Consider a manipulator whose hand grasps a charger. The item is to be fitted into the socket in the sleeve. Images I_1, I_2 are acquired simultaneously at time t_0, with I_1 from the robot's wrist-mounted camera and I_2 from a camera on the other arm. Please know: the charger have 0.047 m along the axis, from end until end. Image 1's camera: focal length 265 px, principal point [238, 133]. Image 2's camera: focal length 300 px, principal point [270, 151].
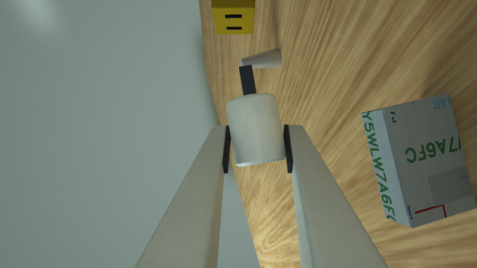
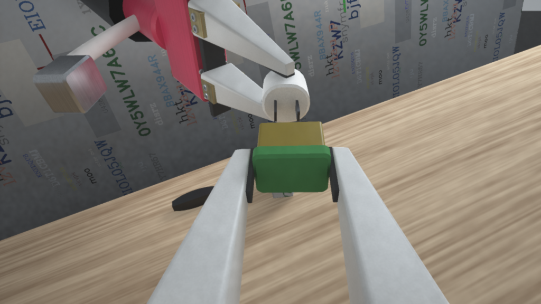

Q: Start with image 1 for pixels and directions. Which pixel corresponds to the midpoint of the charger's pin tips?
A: [245, 70]

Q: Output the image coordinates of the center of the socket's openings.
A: [233, 22]

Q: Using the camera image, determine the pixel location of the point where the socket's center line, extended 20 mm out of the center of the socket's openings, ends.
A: [233, 60]

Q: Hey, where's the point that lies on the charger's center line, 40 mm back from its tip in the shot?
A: [258, 148]

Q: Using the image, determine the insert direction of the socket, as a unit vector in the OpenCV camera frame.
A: [0.00, -1.00, 0.07]

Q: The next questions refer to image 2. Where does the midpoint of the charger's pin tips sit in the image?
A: [287, 116]

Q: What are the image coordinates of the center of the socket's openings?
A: [290, 138]

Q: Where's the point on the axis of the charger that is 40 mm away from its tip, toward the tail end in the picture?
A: [284, 89]

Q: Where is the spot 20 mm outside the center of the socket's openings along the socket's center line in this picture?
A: [290, 114]

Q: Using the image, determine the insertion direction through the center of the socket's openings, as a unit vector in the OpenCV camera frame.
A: [-0.04, 0.68, -0.73]

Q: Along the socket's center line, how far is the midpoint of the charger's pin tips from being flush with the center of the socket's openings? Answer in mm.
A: 25.8 mm

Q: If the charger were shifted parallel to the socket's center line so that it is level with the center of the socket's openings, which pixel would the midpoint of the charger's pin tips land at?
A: [287, 148]

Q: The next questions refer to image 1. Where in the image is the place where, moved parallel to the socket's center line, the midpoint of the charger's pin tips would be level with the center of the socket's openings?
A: [245, 20]

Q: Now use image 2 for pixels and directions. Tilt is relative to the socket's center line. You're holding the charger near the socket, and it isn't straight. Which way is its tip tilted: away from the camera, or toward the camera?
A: toward

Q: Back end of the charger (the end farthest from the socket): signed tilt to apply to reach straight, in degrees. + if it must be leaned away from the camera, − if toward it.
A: -9°

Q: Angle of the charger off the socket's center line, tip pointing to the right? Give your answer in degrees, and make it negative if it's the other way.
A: 2

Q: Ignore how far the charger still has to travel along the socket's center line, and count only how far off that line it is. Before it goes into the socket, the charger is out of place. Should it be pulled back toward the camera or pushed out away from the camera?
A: Pulled back

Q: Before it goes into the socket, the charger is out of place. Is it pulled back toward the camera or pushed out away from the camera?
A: Pushed out

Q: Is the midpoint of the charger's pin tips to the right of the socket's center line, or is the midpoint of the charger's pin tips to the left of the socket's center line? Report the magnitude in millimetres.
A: left, 1.8 mm

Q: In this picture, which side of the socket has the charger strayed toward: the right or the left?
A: It has strayed toward the left.

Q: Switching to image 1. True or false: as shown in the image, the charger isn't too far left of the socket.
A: True
